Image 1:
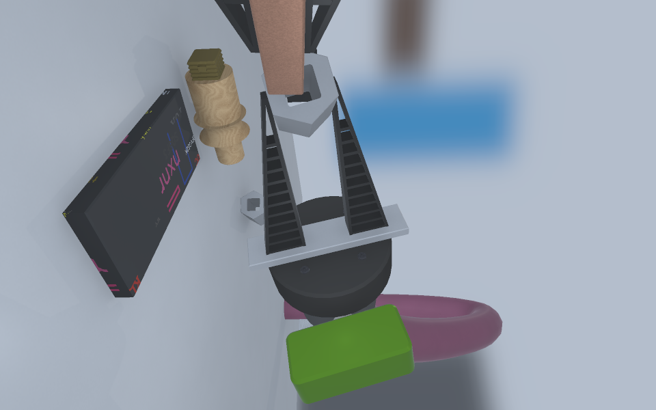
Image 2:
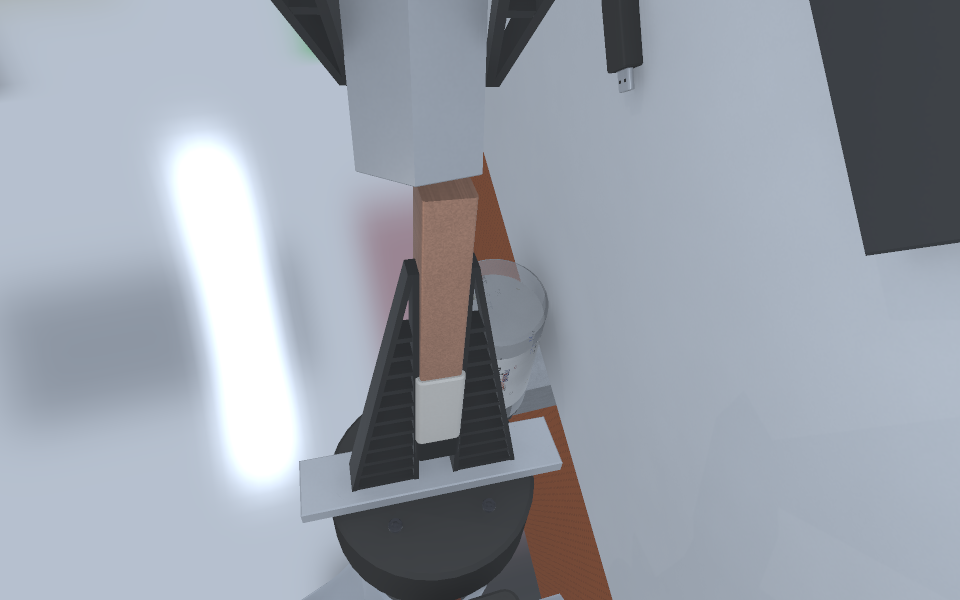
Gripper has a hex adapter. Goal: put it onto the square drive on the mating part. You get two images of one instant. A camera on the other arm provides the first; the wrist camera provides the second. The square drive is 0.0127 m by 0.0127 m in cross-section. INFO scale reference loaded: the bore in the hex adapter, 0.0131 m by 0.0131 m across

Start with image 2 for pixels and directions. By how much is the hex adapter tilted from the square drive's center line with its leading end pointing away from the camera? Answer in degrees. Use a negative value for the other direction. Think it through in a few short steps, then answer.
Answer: If it were straight, the hex adapter would be seen about 60° from end-on
It's seen about 70° from end-on
Its tail end leans 70 - 60 = 10° further from the camera, so its leading end points nearer to the camera
So: -10
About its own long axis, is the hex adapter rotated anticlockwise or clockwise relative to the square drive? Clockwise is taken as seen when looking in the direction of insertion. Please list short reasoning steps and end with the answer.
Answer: Across its leading end, its midline runs from (362,159) to (482,162)
Matched to the square drive, that would run from (361,165) to (480,156)
So it's rolled about 16° clockwise
So: Clockwise
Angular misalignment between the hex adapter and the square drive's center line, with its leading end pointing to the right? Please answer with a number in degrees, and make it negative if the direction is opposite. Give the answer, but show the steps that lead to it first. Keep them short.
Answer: Leading end at (422,160)
20 mm back along its center line: (419,61)
If it were straight, that would be at (423,67)
The difference has a component of 4.6 px to the left
At about 5.22 px/mm, that's 4.6 / 5.22 = 0.9 mm
Its tail end leans asin(0.9 / 20) = 3° that way, so its leading end points to the right
So: +3
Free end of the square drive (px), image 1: (285,77)
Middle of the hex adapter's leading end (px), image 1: (300,85)
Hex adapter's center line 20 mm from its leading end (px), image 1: (300,97)
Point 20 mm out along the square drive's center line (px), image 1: (287,100)
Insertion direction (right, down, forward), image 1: [0.06, -0.14, -0.99]
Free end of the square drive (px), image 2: (445,184)
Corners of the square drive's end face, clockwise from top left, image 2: (412,171), (465,167), (479,197), (422,202)
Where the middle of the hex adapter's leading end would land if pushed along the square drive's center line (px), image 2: (422,185)
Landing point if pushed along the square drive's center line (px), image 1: (300,77)
